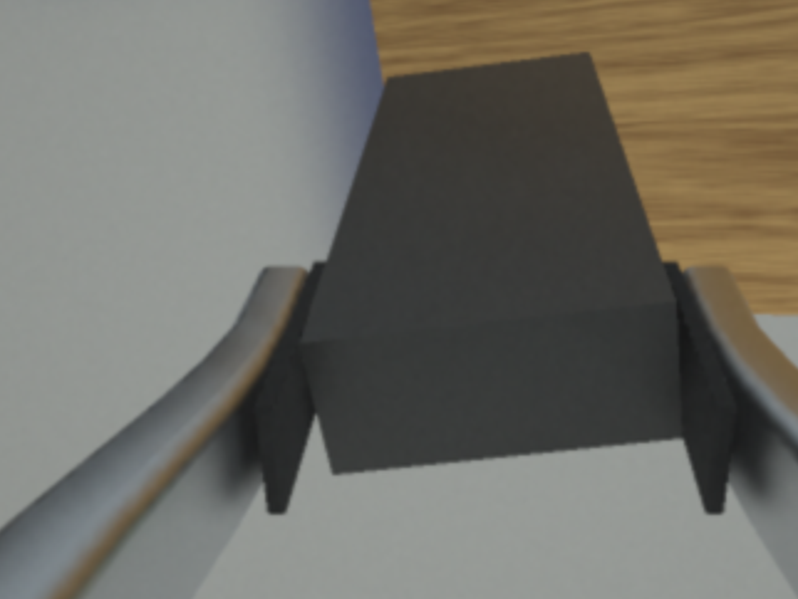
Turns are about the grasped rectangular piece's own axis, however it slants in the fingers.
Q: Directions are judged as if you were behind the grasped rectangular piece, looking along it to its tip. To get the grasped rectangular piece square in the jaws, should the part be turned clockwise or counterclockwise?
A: Clockwise

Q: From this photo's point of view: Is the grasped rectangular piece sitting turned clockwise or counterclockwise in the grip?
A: Counterclockwise

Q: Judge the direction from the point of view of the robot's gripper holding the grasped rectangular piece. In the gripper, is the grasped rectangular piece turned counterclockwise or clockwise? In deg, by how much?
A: 7° counterclockwise
